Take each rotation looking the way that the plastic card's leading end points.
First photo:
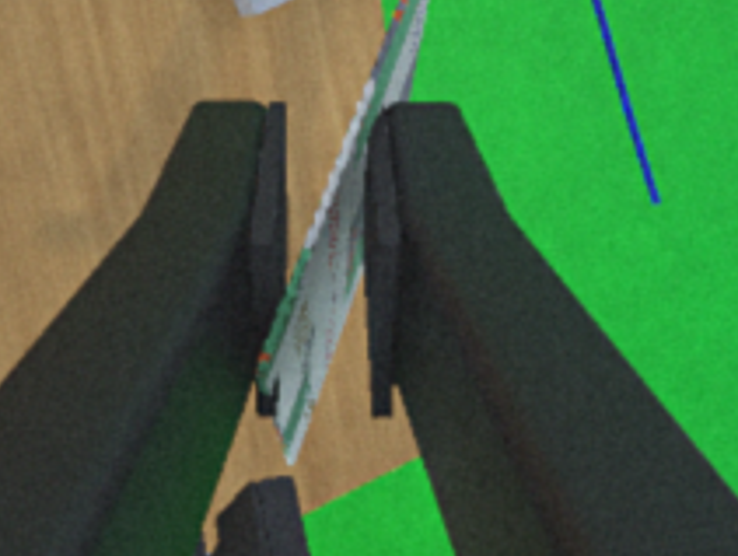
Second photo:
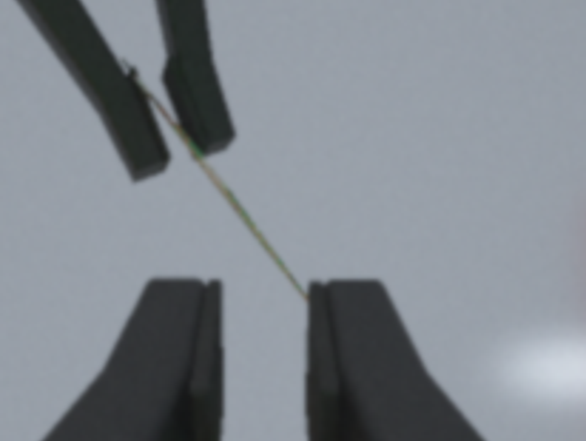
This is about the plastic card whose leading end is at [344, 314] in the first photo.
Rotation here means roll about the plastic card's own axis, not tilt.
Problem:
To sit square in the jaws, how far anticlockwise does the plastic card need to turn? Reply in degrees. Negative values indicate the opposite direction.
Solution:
20
